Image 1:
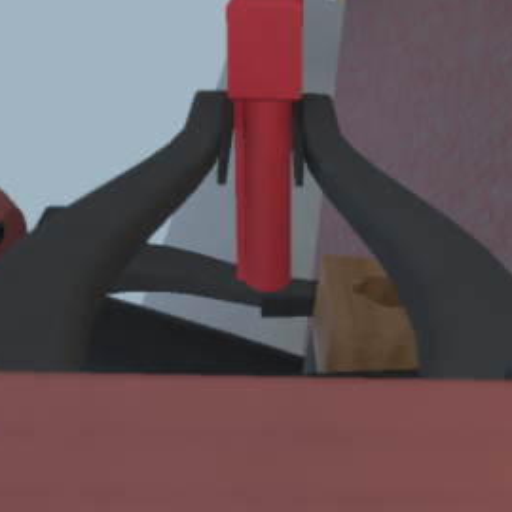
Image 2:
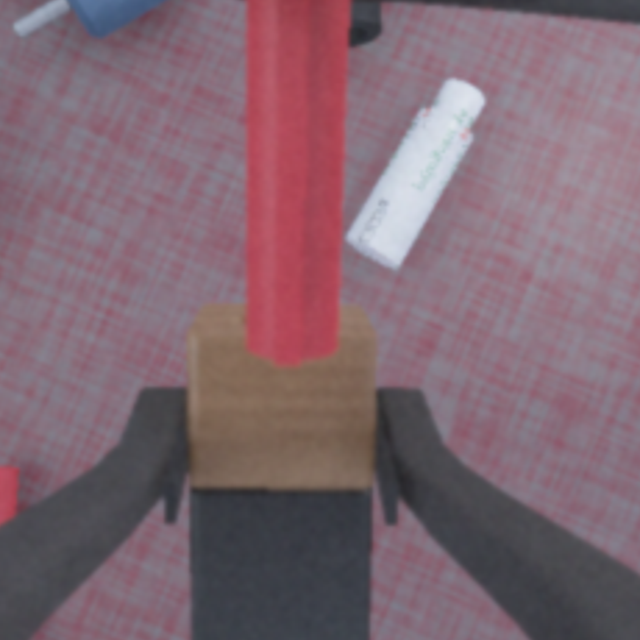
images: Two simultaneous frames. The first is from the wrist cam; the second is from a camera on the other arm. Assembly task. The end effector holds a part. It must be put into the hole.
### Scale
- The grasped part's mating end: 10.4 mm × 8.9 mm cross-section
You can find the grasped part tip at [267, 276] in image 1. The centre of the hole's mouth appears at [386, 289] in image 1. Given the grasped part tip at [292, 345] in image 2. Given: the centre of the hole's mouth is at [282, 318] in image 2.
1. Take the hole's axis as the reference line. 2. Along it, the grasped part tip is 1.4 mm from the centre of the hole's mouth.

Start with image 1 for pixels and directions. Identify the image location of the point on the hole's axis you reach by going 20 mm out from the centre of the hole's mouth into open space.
[404, 201]
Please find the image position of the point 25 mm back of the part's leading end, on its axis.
[267, 161]
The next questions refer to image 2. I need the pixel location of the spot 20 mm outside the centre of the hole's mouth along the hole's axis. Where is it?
[282, 152]
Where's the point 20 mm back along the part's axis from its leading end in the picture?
[295, 135]
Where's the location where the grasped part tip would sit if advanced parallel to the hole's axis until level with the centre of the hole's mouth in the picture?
[291, 359]
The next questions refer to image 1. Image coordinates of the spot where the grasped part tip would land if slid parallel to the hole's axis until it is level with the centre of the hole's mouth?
[266, 283]
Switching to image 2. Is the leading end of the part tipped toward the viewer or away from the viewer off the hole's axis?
Away
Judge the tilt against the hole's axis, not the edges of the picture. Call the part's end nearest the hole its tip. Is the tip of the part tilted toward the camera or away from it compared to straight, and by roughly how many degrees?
Away from the camera, 8°
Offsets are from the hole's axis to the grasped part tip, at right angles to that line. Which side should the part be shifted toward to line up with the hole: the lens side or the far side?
the far side
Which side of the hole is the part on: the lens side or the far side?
the lens side
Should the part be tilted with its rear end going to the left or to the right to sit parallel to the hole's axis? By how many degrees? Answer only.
0°
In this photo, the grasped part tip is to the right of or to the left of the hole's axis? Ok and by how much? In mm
1.1 mm right
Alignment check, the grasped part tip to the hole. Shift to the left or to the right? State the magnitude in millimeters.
1.1 mm left
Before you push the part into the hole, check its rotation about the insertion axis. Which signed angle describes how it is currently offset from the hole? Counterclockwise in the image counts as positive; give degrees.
-5°
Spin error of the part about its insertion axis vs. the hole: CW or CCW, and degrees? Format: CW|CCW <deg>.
CW 5
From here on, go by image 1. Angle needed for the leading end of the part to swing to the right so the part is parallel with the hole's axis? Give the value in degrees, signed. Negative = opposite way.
-7
